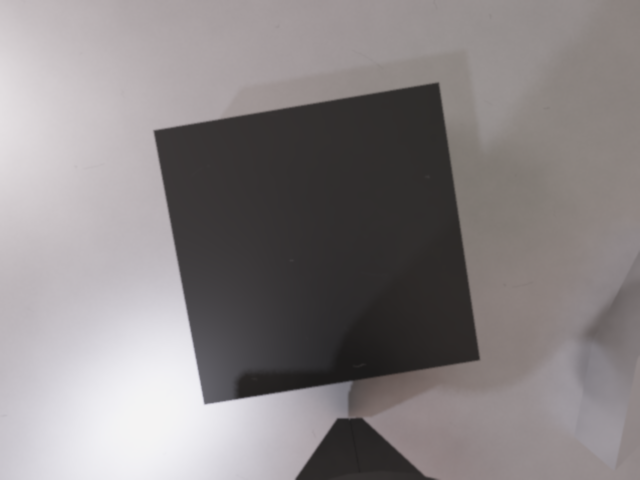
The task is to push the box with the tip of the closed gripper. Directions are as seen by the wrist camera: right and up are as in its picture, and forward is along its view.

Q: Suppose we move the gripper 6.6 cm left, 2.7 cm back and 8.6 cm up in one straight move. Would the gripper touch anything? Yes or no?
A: Yes

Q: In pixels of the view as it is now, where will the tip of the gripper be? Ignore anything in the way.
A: [142, 187]

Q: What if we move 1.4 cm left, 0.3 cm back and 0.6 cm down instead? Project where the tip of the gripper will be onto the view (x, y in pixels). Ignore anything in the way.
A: [310, 447]

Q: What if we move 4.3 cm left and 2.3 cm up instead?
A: [233, 366]
